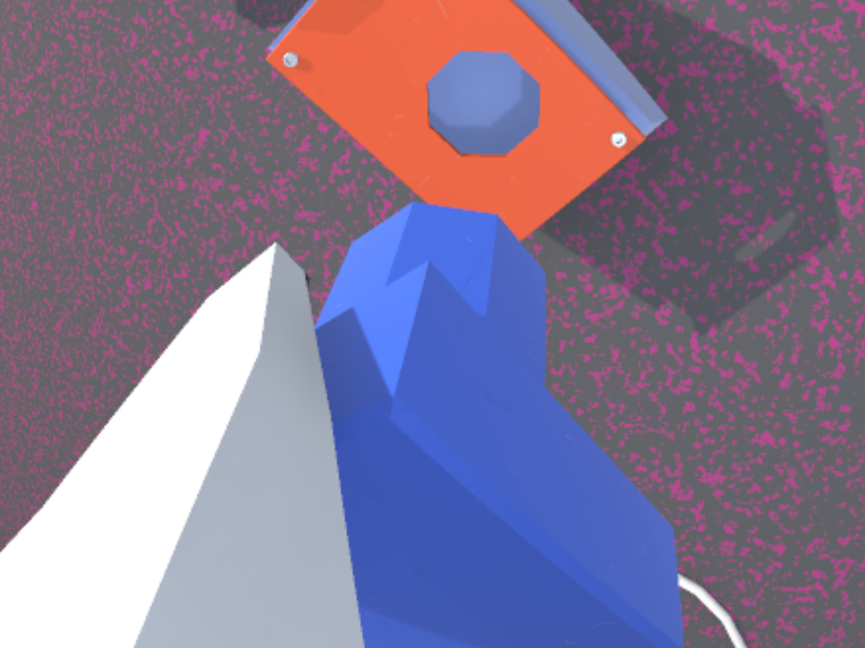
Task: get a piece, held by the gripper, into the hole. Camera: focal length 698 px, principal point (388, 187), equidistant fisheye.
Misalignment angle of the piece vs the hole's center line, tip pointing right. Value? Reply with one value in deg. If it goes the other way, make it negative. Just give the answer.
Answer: 0
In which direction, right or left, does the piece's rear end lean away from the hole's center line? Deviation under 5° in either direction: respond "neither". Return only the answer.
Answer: neither
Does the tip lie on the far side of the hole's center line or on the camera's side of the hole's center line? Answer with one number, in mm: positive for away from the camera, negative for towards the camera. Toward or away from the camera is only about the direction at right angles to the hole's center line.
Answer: -1.9
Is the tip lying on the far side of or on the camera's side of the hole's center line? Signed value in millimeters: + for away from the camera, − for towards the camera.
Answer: -1.9
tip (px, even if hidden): (444, 286)
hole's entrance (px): (483, 105)
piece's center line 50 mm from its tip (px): (383, 559)
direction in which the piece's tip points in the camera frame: [0.19, -0.45, 0.87]
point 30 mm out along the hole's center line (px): (475, 151)
